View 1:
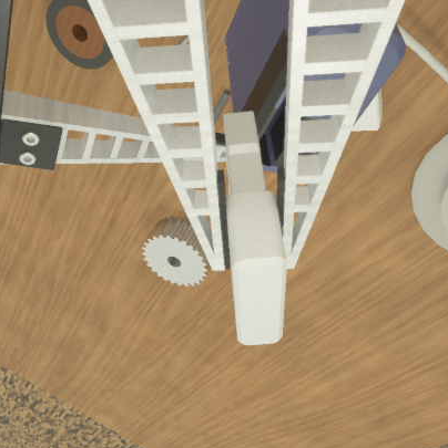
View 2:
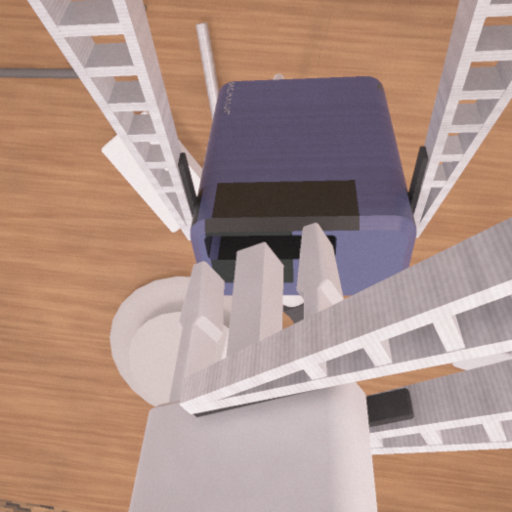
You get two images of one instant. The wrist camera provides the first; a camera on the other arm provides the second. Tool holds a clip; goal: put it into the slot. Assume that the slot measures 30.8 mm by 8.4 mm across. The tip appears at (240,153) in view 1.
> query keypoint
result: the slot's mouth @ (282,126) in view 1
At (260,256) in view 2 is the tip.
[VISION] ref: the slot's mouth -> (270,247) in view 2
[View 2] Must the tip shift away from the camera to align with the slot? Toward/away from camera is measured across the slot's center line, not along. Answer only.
Yes

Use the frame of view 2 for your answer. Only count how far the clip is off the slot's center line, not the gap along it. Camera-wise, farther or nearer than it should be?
Nearer

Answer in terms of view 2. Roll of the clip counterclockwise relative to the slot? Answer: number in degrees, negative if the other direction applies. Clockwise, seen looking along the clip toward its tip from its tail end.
+25

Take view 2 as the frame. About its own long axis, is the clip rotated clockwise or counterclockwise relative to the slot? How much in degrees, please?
Counterclockwise, 25°

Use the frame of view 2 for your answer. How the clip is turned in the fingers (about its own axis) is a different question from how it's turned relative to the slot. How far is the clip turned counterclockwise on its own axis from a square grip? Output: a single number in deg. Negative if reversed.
0

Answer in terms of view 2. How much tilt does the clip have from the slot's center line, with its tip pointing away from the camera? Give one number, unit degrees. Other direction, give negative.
-1

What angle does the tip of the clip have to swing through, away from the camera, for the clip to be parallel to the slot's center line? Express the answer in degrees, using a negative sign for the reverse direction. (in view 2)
+1
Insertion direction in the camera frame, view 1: [-0.03, -0.80, 0.59]
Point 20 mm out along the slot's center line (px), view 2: (267,318)
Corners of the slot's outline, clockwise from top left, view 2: (203,236), (337,234), (335,259), (208,260)
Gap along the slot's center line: 16 mm
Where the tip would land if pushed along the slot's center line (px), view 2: (264,201)
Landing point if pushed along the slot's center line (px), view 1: (235,115)

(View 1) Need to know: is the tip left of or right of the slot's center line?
Left

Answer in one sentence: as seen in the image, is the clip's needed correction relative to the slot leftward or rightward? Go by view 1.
Its needed correction is rightward.
